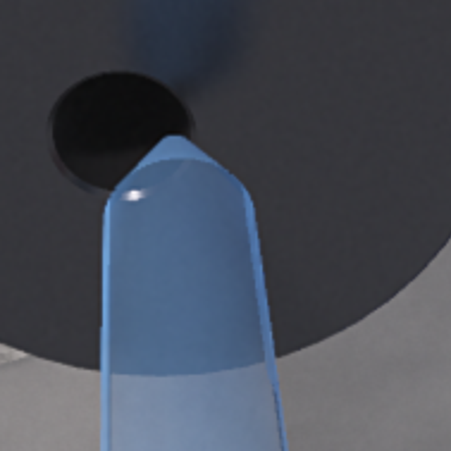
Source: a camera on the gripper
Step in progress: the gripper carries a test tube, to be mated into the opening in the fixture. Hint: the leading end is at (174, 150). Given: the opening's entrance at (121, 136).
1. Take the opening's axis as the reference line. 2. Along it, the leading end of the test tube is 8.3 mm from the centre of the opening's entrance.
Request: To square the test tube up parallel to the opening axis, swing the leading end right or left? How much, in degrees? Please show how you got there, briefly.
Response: Leading end at (174, 150)
50 mm back along its center line: (189, 382)
If it were straight, that would be at (165, 382)
The difference has a component of 24.4 px right
At about 8.8 px/mm, that's 24.4 / 8.8 = 2.8 mm
Its back end leans asin(2.8 / 50) = 3° that way, so its leading end points left
Answer: Right, 3 degrees
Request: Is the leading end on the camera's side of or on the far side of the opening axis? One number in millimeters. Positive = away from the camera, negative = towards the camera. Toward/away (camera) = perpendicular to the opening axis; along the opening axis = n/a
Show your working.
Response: Leading end at (174, 150), opening at (121, 136)
Gap along the axis ≈ 8.3 mm
Pushed straight in, it lands at (175, 120)
Its miss has a component of 19.3 px towards the camera
Scale that way ≈ 5.83 px/mm
Offset = 19.3 / 5.83 = 3.3 mm
Answer: -3.3
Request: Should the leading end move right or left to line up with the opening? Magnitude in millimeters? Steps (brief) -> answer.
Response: Leading end at (174, 150), opening at (121, 136)
Gap along the axis ≈ 8.3 mm
Pushed straight in, it lands at (175, 120)
Its miss has a component of 53.1 px right
Scale that way ≈ 6.79 px/mm
Offset = 53.1 / 6.79 = 7.8 mm
Answer: Left, 7.8 mm
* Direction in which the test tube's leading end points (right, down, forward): [-0.08, -0.45, 0.89]
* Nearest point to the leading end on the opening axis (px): (118, 166)
